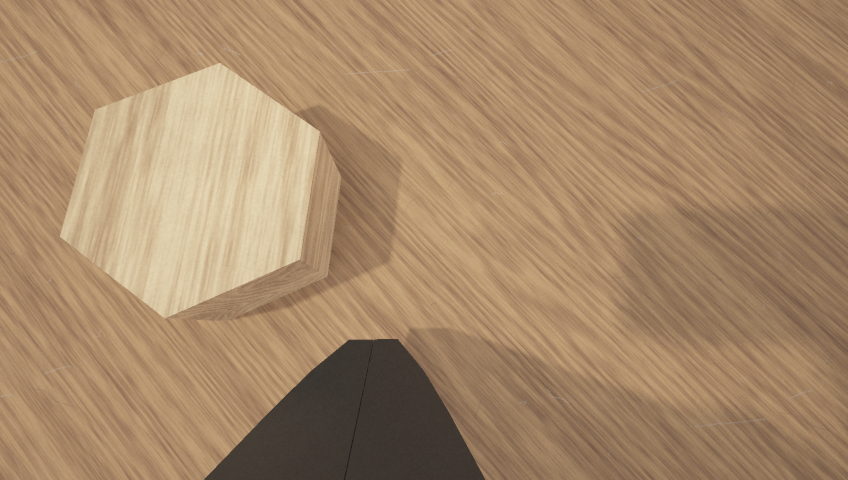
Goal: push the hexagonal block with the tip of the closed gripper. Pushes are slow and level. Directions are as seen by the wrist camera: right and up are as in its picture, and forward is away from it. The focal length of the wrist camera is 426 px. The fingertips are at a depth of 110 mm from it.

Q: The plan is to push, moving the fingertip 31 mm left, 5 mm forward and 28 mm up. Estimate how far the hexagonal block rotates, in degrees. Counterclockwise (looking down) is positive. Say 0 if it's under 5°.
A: 0
